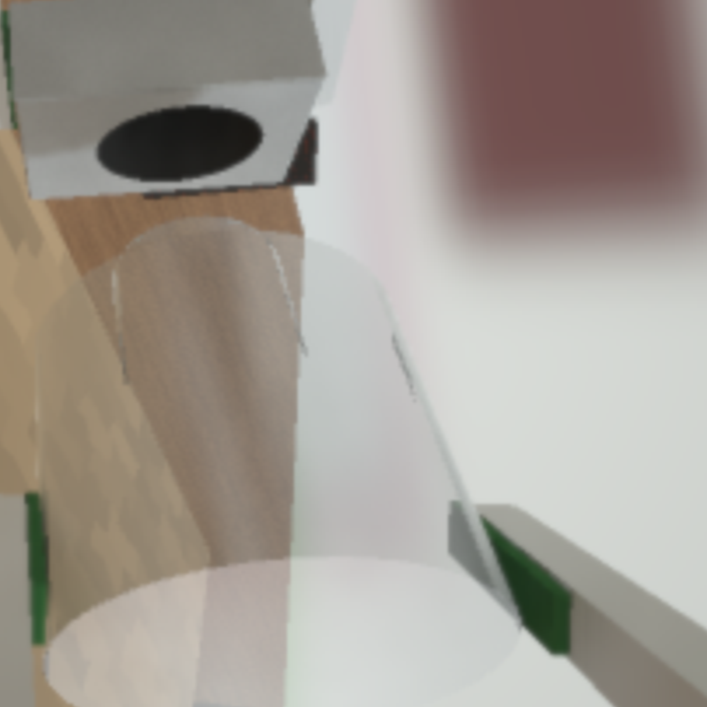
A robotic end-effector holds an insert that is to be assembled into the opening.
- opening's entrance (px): (178, 147)
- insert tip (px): (193, 270)
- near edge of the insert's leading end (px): (184, 217)
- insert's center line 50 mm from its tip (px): (252, 551)
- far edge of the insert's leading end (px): (201, 317)
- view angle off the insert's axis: 50.3 deg
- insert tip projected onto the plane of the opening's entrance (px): (173, 126)
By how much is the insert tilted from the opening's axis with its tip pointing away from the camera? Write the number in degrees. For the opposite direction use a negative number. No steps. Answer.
20.9
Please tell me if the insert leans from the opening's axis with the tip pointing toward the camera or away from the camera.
away
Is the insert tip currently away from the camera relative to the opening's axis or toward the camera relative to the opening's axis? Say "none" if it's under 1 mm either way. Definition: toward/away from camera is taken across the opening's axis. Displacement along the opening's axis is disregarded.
toward
